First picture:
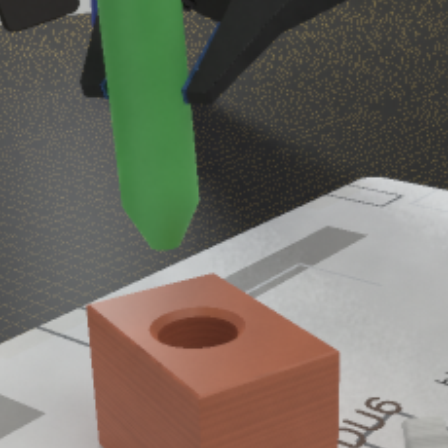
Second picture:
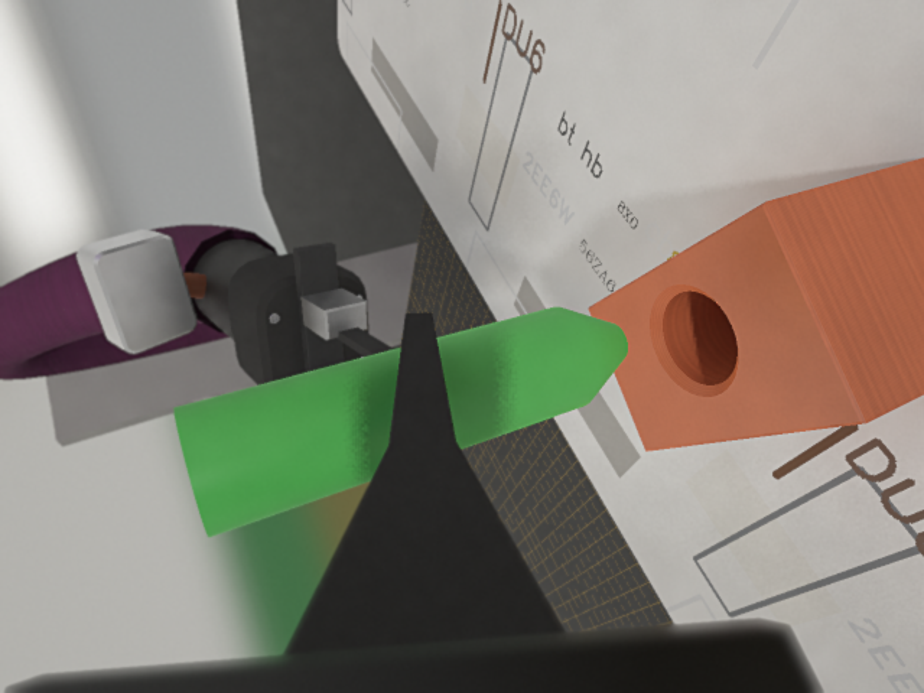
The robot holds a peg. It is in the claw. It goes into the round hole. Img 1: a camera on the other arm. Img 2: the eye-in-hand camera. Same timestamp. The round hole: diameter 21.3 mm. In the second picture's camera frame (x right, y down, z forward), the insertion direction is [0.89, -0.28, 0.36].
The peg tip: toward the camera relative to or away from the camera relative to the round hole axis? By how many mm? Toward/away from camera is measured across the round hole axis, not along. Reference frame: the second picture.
6.2 mm toward
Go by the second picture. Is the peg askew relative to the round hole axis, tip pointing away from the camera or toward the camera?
Away
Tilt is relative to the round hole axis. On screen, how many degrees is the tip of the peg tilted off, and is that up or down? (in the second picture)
2°, down
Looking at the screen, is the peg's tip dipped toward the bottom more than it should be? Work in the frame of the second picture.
Yes
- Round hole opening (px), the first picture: (197, 326)
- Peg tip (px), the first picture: (165, 245)
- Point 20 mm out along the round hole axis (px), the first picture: (194, 256)
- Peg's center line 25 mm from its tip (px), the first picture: (155, 150)
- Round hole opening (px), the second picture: (690, 341)
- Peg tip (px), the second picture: (614, 342)
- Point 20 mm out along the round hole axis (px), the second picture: (616, 368)
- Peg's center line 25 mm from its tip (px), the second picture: (504, 376)
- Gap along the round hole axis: 22.3 mm
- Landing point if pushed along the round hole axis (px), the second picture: (700, 312)
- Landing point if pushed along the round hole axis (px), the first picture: (170, 323)
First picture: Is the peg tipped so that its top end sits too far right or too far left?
left
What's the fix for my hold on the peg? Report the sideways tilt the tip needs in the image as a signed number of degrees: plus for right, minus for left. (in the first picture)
-3°
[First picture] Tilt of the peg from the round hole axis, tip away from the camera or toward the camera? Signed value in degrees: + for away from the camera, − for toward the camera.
-1
